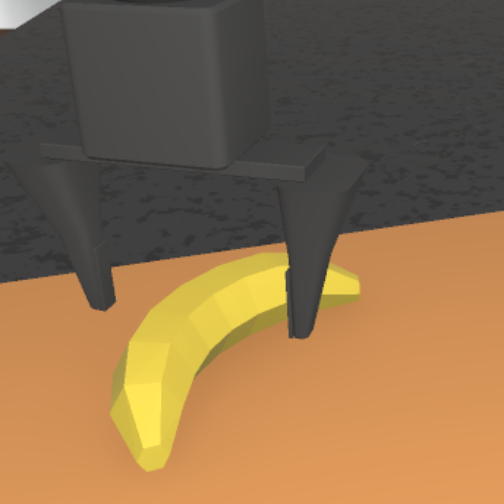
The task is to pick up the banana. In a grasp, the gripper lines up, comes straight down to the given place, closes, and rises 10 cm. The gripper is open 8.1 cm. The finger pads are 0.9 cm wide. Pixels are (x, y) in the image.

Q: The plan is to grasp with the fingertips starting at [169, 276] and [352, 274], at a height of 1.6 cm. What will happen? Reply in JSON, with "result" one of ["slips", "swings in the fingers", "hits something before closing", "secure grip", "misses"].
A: {"result": "slips"}
